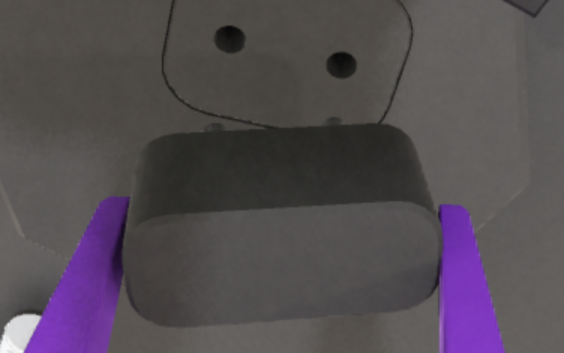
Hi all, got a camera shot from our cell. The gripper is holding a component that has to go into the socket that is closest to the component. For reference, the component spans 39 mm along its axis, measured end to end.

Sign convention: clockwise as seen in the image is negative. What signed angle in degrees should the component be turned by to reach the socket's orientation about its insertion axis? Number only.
-15.0

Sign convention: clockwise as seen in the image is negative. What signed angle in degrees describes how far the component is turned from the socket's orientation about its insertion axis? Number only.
15.0

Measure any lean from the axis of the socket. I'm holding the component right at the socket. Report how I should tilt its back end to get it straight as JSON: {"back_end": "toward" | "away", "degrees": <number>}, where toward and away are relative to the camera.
{"back_end": "away", "degrees": 9.2}

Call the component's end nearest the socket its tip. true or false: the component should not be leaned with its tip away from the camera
true

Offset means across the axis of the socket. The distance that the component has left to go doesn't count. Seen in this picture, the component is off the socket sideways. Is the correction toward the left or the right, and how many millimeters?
Toward the right, 1 mm

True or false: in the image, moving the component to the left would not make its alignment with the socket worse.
False

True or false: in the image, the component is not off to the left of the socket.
False

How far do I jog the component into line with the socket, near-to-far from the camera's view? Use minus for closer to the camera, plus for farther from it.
-7 mm

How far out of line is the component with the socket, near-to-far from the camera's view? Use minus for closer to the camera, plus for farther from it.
+7 mm

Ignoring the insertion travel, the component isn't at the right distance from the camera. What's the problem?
It's too far from the camera.

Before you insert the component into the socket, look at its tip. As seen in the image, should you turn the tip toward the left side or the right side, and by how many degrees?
The right side, 4.8 degrees

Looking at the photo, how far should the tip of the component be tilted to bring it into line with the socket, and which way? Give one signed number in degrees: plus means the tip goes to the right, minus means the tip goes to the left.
4.8°
